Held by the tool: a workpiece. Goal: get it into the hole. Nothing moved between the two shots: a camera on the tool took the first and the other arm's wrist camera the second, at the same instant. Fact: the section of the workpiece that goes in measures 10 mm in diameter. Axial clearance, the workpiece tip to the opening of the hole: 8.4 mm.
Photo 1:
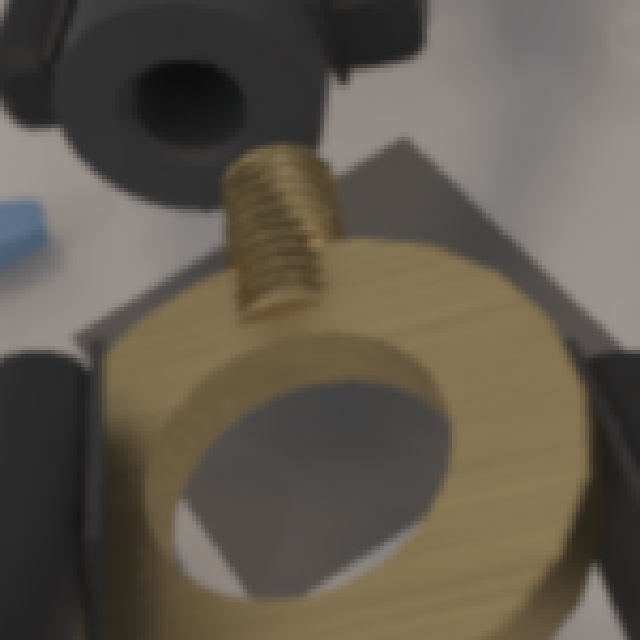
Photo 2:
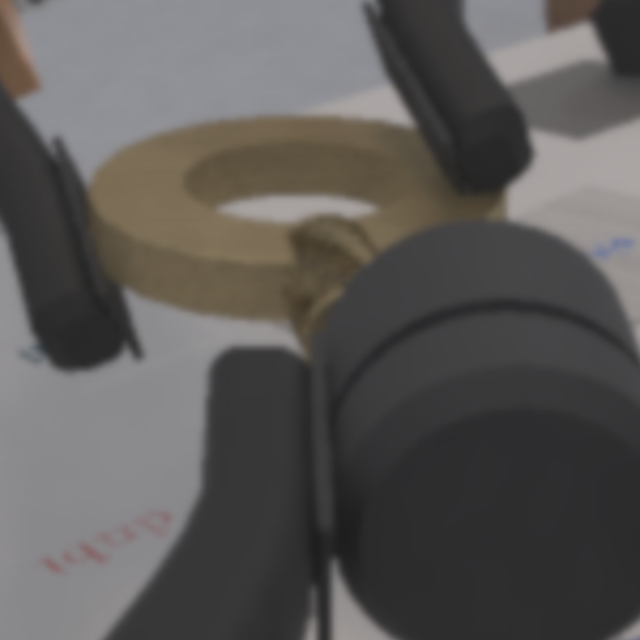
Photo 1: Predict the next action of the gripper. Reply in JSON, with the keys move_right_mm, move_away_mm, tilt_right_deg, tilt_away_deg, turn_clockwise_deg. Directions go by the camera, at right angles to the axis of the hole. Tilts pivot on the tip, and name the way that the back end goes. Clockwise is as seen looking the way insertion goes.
{"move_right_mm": -8.9, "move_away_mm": 1.3, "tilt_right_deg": -10, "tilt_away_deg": 1, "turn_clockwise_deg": 0}
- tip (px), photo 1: (279, 186)
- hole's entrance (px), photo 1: (187, 113)
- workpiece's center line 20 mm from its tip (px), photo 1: (296, 368)
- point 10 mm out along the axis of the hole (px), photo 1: (170, 190)
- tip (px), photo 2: (360, 340)
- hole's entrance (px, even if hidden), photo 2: (475, 359)
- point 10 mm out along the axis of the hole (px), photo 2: (463, 299)
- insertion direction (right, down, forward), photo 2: [0.00, 0.39, -0.92]
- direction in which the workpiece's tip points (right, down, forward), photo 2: [0.16, 0.33, -0.93]
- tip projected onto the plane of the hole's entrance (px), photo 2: (365, 391)
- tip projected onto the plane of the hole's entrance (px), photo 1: (289, 120)
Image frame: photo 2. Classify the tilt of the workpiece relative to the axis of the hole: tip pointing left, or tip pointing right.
right
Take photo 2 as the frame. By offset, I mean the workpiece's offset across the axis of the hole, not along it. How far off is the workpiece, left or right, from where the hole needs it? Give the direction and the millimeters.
9 mm left
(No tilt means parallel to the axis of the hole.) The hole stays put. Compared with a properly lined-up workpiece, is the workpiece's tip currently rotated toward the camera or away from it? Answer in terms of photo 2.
The tip is rotated 1.9° toward the camera.
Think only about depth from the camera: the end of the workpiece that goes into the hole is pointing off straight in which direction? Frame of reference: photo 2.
Toward the camera
